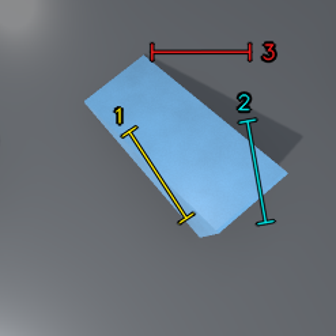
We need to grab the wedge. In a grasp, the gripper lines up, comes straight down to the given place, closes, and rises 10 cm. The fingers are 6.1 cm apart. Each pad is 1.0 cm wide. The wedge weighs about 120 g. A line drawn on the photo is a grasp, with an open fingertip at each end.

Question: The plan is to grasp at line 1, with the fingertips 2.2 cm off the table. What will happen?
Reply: A finger hits the wedge on the way in.
